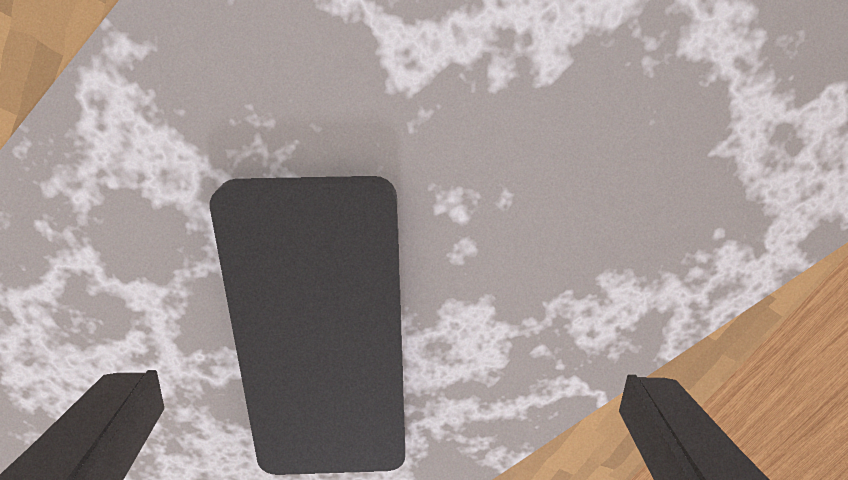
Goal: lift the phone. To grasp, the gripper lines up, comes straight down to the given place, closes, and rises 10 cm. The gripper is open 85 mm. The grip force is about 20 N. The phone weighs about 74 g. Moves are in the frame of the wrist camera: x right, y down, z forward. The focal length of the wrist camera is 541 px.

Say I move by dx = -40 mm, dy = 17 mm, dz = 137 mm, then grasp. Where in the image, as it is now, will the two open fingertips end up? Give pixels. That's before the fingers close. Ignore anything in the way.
(222, 341) and (418, 344)

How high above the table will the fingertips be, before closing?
6 mm

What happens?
It's held firmly, and lifts cleanly.

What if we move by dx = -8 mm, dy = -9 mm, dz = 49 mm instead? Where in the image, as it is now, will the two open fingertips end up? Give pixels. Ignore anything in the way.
(220, 306) and (529, 310)

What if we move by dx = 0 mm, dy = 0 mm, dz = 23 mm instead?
(212, 360) and (585, 363)

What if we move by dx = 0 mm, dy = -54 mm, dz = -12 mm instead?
(126, 67) and (647, 85)
